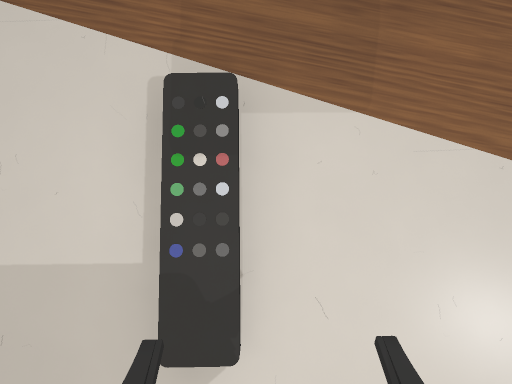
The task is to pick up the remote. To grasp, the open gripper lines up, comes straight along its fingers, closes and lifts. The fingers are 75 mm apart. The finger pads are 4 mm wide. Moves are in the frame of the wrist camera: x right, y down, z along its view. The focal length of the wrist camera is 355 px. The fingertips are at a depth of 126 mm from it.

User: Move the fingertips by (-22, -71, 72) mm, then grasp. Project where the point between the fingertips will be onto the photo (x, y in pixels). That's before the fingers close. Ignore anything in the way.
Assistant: (225, 158)

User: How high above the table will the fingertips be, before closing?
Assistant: 9 mm

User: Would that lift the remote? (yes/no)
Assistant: yes
